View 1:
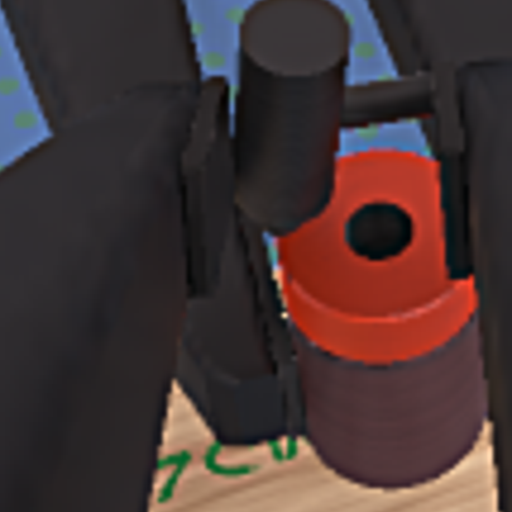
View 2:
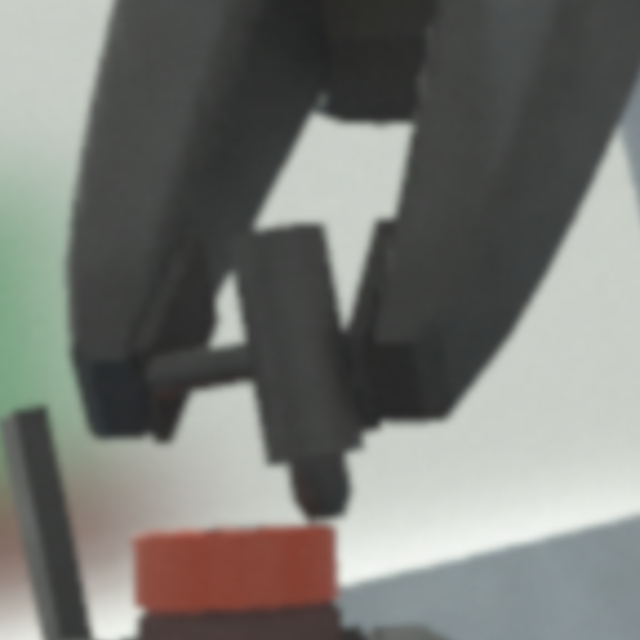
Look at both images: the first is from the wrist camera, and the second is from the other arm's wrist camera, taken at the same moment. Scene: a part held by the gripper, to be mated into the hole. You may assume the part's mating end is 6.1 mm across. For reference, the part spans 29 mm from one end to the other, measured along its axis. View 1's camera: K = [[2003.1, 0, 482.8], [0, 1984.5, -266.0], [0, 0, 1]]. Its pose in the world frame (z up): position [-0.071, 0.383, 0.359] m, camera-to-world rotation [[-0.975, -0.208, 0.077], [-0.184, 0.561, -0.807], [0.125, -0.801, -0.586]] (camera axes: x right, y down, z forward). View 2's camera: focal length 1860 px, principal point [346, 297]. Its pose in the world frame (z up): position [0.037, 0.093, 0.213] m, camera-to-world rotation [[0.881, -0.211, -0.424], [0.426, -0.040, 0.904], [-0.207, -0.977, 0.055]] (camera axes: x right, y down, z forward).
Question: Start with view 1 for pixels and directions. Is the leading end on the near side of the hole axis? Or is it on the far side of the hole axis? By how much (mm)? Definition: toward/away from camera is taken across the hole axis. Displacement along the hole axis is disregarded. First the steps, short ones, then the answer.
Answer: View 1: leading end at [279, 221], hole at [379, 230]
View 2: leading end at [327, 520], hole at [234, 528]
Let g be the gap along the axis, d the offset away from view 1's camera, and s the offset to the right in view 1
s ≈ -9.6 mm
In view 1 it looks 1.8 mm out along the axis: 0.58 g + 0.82 d + 0.03 s = 1.8
In view 2 it looks 0.3 mm out along the axis: 1.0 g - 0.02 d = 0.3
Solving: g = 0.3 mm, d = 2.3 mm
Final answer: 2.3 mm to the far side
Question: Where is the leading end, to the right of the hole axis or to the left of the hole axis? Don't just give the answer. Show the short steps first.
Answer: Leading end at [279, 221], hole at [379, 230]
Gap along the axis ≈ 0.4 mm
Pushed straight in, it lands at [279, 224]
Its miss has a component of 98.2 px left
Scale that way ≈ 10.24 px/mm
Offset = 98.2 / 10.24 = 9.6 mm
Final answer: left
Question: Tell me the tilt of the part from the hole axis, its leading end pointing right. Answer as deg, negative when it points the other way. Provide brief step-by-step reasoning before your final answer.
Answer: Leading end at [279, 221]
20 mm back along its center line: [290, 94]
If it were straight, that would be at [261, 93]
The difference has a component of 28.9 px right
At about 10.98 px/mm, that's 28.9 / 10.98 = 2.6 mm
Its back end leans asin(2.6 / 20) = 7° that way, so its leading end points left
Final answer: -7
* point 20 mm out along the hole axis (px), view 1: [368, 102]
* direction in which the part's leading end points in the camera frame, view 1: [-0.12, 0.75, 0.65]
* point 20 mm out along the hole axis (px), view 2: [225, 328]
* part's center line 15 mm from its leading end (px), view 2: [300, 369]
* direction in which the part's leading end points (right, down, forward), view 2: [0.18, 0.98, -0.13]
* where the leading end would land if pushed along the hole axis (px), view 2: [327, 524]
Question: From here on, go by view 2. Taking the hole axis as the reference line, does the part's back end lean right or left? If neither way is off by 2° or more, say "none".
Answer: left
